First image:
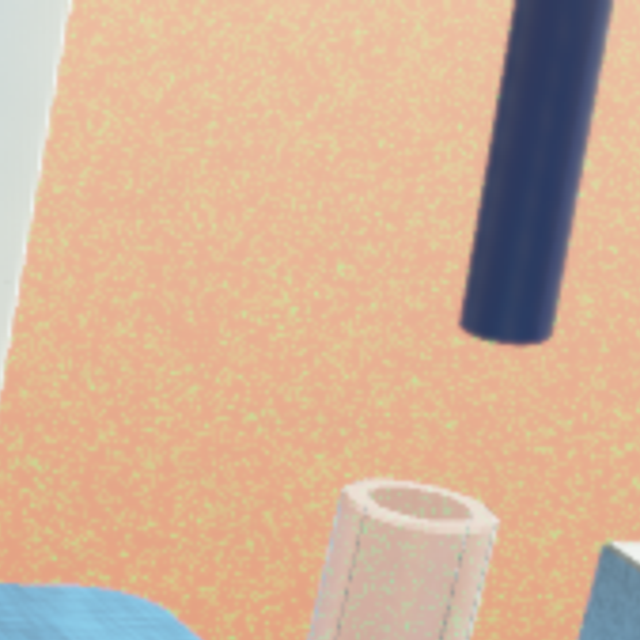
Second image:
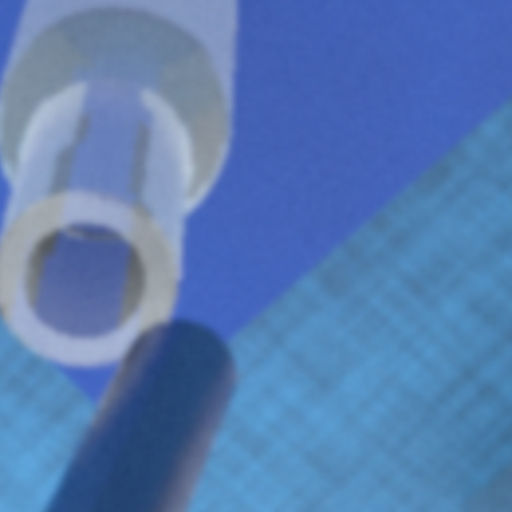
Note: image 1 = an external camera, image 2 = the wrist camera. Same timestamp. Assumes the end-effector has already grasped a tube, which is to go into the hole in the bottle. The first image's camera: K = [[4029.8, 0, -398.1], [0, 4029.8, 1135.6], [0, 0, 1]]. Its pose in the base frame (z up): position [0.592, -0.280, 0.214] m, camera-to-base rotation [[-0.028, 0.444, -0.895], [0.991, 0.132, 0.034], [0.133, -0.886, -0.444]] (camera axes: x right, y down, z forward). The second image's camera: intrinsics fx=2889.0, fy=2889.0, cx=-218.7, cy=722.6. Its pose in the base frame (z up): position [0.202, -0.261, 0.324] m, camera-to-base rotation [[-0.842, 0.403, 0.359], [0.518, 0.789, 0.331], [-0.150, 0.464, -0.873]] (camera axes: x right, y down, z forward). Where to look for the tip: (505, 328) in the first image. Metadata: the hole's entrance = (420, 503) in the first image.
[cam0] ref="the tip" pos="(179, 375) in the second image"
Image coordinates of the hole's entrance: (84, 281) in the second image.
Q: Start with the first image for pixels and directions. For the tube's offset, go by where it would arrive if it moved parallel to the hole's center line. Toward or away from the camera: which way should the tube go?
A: Toward the camera
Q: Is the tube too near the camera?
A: No
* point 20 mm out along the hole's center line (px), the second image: (67, 376)
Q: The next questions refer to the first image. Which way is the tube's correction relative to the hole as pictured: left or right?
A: Left
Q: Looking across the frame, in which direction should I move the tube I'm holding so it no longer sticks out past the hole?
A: To the left.
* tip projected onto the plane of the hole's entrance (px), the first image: (466, 491)
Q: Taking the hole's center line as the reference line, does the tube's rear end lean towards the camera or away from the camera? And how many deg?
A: 6° towards
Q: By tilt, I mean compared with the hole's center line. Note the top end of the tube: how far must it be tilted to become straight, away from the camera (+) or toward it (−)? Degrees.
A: 6°
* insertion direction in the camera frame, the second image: [0.15, -0.46, 0.87]
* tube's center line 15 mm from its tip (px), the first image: (535, 162)
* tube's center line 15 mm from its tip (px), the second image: (144, 450)
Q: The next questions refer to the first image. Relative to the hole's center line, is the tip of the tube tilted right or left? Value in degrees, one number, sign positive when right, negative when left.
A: 3
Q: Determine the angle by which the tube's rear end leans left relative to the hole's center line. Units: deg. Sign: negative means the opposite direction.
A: 3
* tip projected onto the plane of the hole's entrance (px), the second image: (185, 303)
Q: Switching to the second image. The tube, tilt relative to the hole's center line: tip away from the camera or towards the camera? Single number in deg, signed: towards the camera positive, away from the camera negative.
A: -1
